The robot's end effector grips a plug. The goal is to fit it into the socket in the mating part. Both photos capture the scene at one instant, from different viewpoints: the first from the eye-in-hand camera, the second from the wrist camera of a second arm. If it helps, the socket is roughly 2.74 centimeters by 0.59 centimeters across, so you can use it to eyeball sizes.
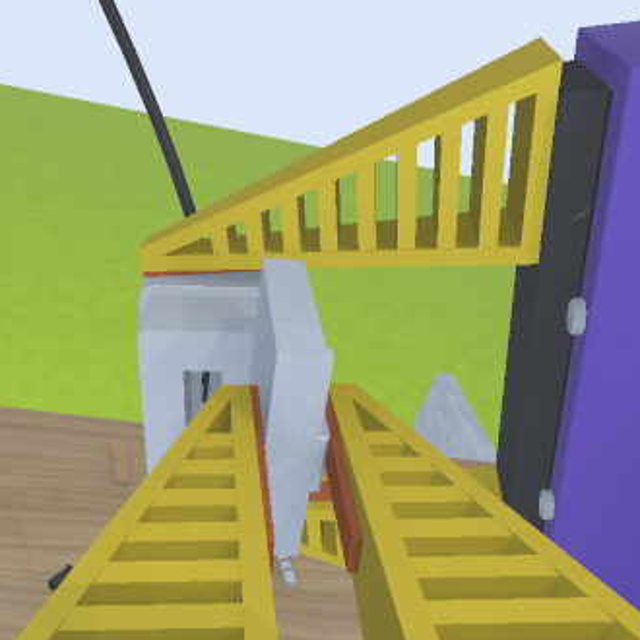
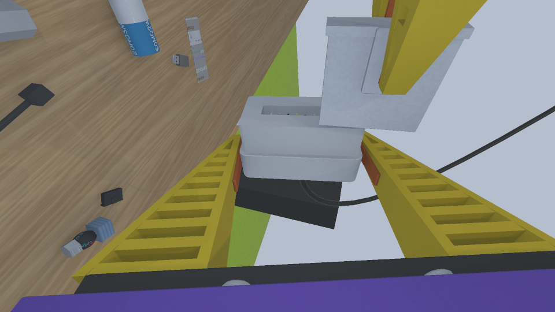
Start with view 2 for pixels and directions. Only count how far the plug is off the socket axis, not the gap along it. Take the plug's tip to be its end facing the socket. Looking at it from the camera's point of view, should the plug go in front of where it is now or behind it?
behind

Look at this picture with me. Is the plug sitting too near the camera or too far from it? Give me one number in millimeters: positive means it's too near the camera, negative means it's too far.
+7.2 mm

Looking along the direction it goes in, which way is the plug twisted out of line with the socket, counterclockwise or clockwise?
It's twisted 4° clockwise out of line.

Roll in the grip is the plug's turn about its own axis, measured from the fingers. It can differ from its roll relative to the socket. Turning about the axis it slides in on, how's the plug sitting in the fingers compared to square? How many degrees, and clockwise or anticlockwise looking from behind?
4 degrees clockwise

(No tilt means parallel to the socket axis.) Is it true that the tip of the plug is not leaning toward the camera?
Yes

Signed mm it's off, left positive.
-20.4 mm

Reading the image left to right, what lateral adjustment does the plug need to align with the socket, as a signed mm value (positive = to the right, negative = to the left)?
-20.4 mm
